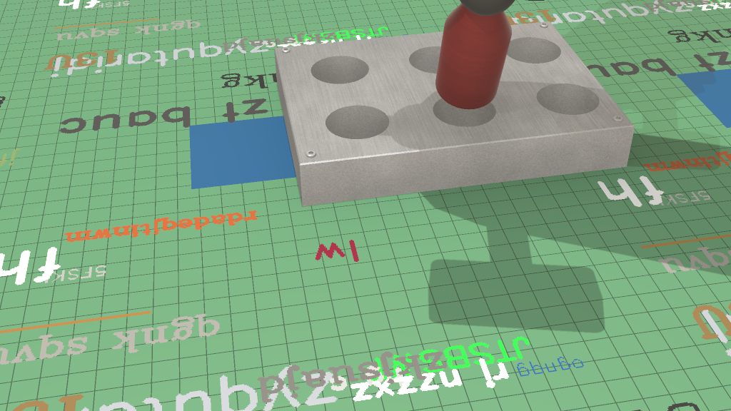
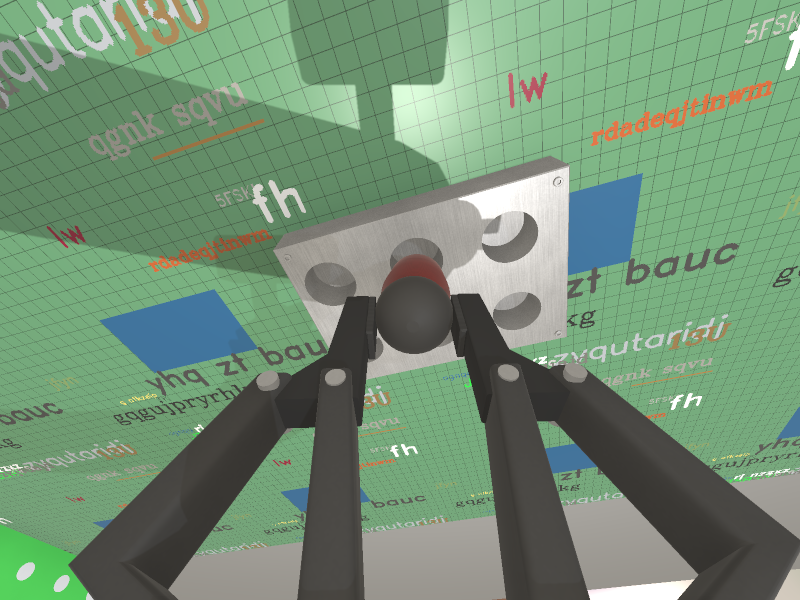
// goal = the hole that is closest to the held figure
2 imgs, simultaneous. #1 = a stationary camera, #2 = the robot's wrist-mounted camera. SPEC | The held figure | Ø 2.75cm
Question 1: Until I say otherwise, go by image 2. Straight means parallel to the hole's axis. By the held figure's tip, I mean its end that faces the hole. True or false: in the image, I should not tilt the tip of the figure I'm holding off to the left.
False
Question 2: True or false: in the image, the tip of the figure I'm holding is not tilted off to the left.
True
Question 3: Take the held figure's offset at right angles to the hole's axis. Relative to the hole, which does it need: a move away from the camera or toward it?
toward
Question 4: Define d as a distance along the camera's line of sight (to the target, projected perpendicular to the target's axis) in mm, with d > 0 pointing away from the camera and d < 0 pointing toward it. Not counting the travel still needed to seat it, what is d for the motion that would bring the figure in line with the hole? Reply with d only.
-5.5
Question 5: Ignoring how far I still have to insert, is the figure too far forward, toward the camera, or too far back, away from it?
It's too far back.
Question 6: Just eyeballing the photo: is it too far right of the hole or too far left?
It's too far left.
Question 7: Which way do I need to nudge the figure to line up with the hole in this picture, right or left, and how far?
Right, 1.1 mm
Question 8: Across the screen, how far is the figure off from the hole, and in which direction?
1.1 mm to the left
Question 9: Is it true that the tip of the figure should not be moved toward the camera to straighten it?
No
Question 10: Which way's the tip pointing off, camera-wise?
Away from the camera.
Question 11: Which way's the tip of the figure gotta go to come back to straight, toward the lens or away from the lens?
Toward
